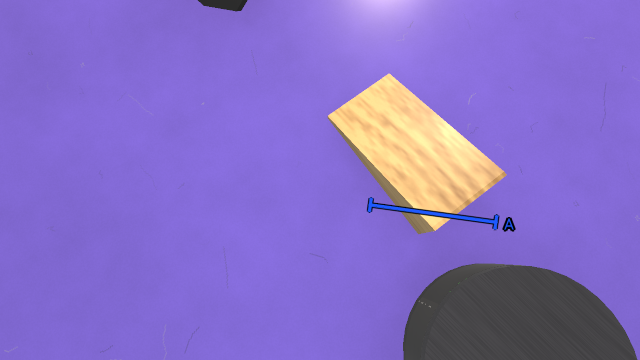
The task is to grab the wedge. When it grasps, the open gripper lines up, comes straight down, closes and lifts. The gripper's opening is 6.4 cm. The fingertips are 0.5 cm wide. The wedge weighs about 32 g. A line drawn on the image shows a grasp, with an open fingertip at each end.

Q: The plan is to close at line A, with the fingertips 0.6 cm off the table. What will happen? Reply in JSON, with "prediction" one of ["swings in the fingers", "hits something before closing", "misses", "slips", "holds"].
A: {"prediction": "slips"}
